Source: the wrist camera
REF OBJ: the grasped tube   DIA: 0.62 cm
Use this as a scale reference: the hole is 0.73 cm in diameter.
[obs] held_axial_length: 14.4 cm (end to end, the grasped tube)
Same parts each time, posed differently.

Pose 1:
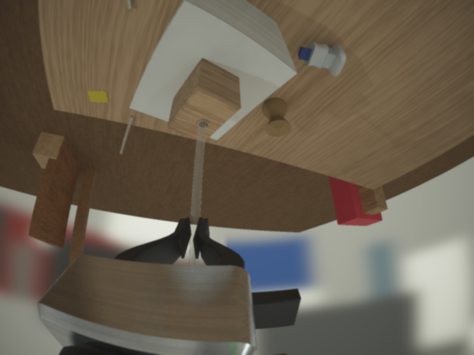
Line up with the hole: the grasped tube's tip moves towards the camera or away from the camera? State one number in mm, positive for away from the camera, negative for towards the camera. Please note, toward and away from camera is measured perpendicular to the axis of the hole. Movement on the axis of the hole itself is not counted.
+1.3
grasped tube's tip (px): (202, 123)

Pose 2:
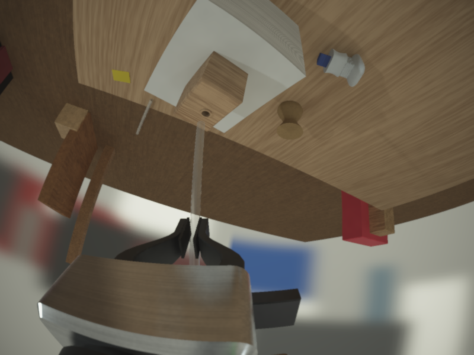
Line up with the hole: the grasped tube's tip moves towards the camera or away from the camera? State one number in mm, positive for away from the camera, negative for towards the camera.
+2.5
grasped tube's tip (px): (201, 123)

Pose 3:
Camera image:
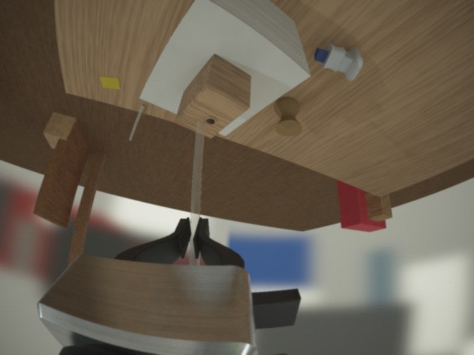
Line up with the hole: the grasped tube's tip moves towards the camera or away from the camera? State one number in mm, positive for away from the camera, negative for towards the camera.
-2.0
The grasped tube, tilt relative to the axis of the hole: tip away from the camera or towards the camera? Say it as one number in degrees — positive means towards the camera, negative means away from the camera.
-3
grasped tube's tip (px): (201, 123)

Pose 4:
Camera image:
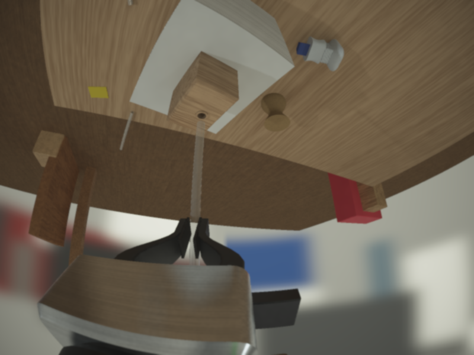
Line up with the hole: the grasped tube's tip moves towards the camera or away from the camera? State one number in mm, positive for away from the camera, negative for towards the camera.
0.0
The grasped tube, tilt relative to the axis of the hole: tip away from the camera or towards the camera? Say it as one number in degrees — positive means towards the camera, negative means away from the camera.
0
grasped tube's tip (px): (201, 123)

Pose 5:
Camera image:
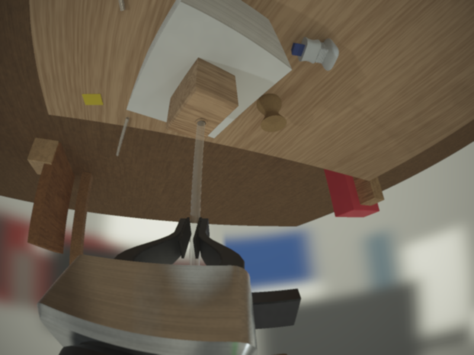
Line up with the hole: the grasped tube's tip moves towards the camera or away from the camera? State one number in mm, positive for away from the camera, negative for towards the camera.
+3.0
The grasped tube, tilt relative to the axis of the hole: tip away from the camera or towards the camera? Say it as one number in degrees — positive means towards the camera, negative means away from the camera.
0
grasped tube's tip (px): (201, 123)

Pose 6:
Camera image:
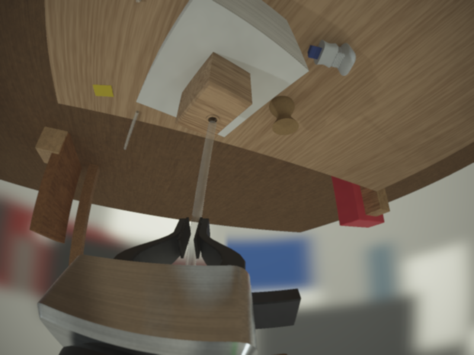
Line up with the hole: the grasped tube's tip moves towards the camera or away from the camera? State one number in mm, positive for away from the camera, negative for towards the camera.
-3.0
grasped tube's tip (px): (212, 123)

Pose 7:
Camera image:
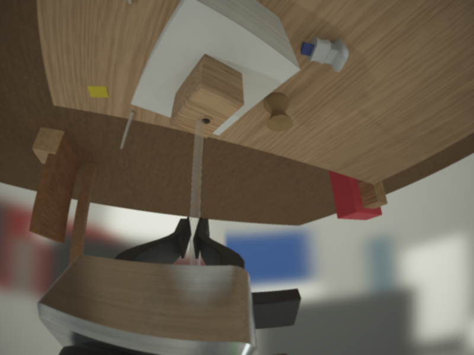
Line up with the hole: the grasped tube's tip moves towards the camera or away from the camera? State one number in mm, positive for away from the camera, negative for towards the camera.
+0.2
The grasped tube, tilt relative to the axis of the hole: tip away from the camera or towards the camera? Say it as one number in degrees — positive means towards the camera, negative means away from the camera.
-1
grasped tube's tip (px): (200, 122)

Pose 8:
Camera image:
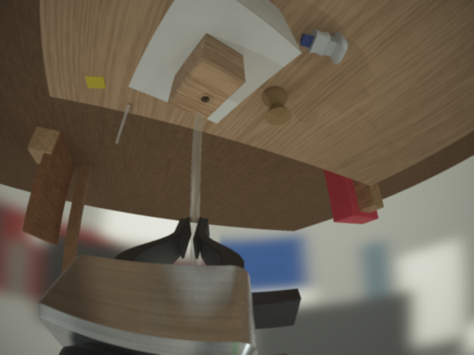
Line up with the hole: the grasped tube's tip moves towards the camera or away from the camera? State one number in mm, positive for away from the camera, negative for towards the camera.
-4.3
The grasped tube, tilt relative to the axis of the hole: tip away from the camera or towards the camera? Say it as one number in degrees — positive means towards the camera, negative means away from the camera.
+8
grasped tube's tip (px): (198, 114)
